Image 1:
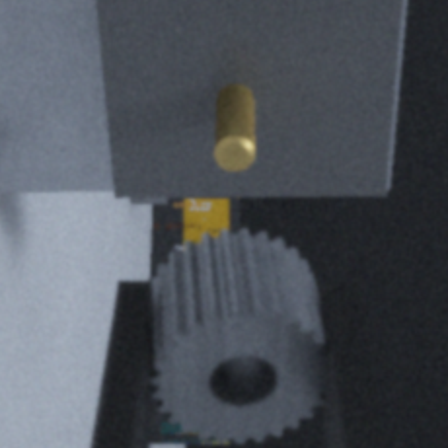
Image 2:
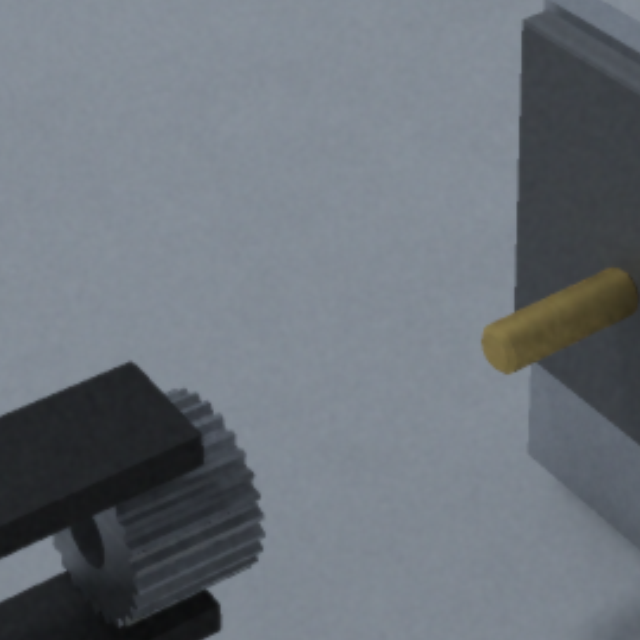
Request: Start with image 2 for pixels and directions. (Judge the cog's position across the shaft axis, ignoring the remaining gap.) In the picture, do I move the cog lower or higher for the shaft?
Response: Move it lower in the picture.
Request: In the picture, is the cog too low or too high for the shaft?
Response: It's too high in the picture.
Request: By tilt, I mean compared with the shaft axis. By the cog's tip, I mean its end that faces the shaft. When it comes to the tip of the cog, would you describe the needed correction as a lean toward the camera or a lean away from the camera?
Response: Toward
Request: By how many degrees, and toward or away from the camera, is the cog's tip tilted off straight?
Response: 5 degrees, away from the camera.
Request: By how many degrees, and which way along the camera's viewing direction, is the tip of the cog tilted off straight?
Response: 5° away from the camera
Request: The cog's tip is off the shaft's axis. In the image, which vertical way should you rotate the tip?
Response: Up
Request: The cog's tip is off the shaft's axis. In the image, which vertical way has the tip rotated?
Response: Down
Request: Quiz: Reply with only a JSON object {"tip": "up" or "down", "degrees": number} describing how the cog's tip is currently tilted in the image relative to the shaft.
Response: {"tip": "down", "degrees": 2}
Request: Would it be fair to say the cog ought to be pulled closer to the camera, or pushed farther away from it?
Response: pulled
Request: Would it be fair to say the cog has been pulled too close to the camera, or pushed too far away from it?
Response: pushed
